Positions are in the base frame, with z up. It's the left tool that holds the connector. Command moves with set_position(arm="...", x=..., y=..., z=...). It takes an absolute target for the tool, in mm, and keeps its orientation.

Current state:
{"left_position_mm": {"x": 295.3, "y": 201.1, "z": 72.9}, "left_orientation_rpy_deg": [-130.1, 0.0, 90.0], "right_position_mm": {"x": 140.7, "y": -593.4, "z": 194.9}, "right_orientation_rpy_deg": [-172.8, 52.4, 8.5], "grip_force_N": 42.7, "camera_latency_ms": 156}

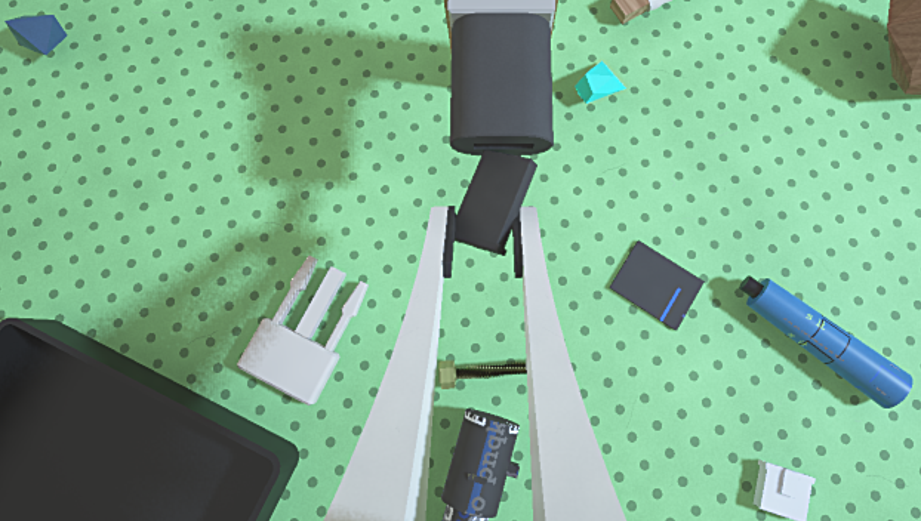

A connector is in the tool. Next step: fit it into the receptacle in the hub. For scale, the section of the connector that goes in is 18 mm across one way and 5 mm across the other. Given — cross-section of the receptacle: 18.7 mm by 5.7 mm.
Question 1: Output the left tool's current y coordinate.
201.1
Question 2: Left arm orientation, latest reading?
[-130.1, 0.0, 90.0]
